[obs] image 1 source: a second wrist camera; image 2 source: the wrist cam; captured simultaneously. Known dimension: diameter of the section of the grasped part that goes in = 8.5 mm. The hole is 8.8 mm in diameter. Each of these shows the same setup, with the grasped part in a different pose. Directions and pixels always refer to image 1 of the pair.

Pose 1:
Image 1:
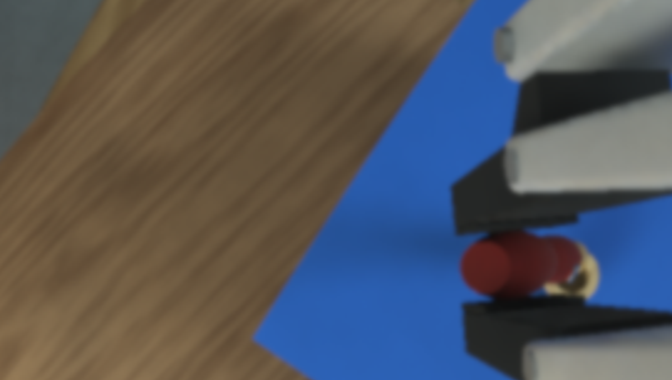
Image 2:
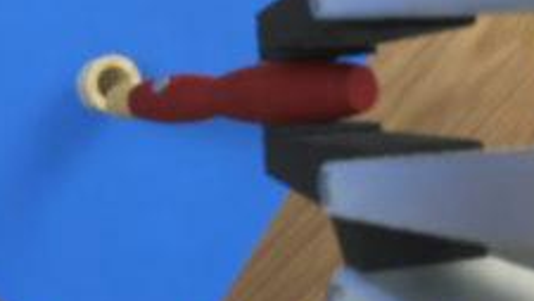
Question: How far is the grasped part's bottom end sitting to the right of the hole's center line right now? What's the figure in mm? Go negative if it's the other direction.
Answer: -0.3
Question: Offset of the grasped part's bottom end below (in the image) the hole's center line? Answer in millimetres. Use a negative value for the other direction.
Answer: -4.6
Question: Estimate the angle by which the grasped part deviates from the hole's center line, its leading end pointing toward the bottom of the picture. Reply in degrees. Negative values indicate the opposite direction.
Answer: -1
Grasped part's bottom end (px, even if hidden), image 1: (572, 257)
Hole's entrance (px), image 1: (571, 275)

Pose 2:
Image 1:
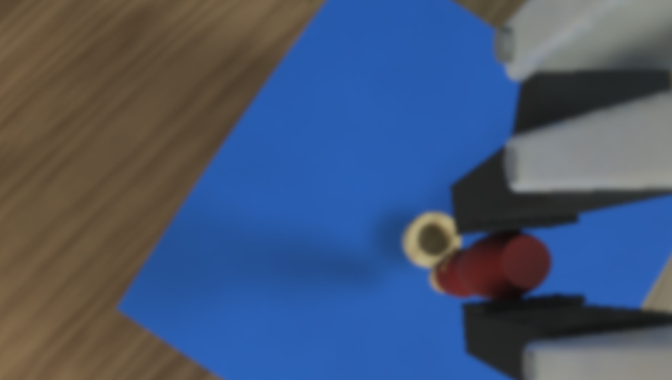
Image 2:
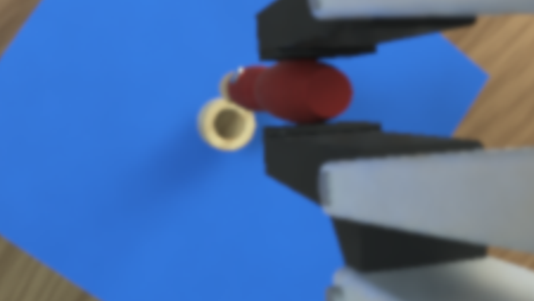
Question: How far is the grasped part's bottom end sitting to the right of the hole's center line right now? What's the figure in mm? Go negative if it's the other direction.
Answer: 1.1
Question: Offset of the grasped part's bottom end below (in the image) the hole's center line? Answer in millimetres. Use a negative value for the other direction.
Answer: 10.2
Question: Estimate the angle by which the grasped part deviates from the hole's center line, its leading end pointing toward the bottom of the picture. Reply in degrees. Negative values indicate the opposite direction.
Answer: 0
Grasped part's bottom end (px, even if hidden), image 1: (445, 276)
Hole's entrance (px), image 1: (434, 238)
